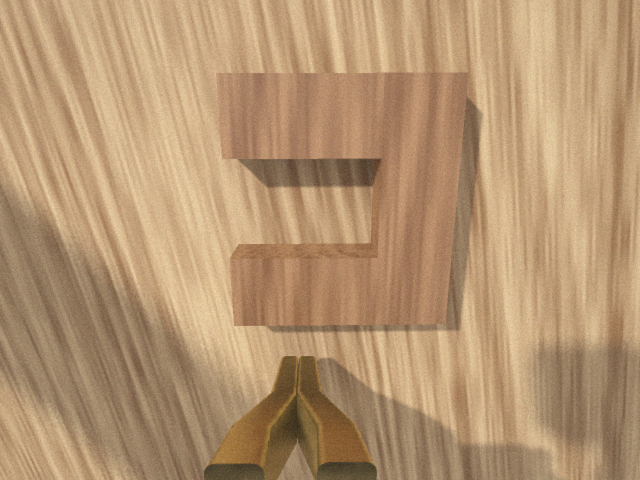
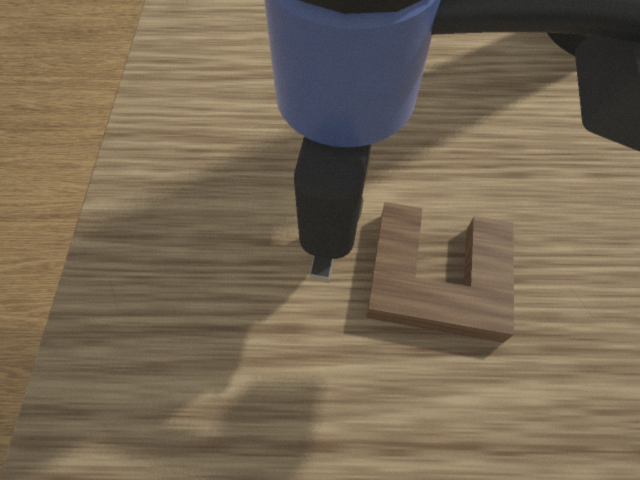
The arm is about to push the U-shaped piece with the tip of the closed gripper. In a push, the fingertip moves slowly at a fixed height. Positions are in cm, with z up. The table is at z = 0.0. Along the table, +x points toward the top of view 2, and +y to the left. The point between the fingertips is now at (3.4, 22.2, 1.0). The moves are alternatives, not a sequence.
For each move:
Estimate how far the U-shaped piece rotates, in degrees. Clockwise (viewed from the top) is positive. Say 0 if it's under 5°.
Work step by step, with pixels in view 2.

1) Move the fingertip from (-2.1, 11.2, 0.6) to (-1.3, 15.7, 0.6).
Center of mass: (440, 275)
Path: (538, 320) to (454, 305)
Looking along the push, its line passes 1.6 cm left of the center of mass.
Pushing on the left turns it clockwise.
Answer: 13

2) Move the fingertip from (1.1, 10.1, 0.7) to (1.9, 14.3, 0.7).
Center of mass: (440, 275)
Path: (545, 266) to (471, 254)
Looking along the push, its line passes 1.8 cm right of the center of mass.
Pushing on the right turns it counterclockwise.
Answer: -12

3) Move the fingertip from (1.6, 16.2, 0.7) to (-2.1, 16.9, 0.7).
Center of mass: (440, 275)
Path: (440, 259) to (435, 320)
Looking along the push, its line passes 0.1 cm right of the center of mass.
That leaves almost no lever to turn it.
Answer: 0

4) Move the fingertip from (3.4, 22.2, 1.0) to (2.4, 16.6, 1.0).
Center of mass: (440, 275)
Path: (337, 228) to (432, 244)
Looking along the push, its line passes 1.8 cm left of the center of mass.
Pushing on the left turns it clockwise.
Answer: 18

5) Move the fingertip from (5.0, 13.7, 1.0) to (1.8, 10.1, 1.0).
Center of mass: (440, 275)
Path: (475, 207) to (545, 254)
Looking along the push, its line passes 5.1 cm left of the center of mass.
Pushing on the left turns it clockwise.
Answer: 18

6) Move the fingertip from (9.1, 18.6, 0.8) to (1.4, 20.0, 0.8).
Center of mass: (440, 275)
Path: (390, 156) to (375, 260)
Looking along the push, its line passes 3.8 cm right of the center of mass.
Pushing on the right turns it counterclockwise.
Answer: -31

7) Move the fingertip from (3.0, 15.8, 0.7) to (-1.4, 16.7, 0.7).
Center of mass: (440, 275)
Path: (443, 238) to (438, 307)
The line of the push goes through the center of mass.
That leaves almost no lever to turn it.
Answer: 0

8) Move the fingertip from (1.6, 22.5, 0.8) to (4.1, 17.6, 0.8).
Center of mass: (440, 275)
Path: (332, 258) to (412, 221)
Looking along the push, its line passes 3.8 cm left of the center of mass.
Pushing on the left turns it clockwise.
Answer: 29
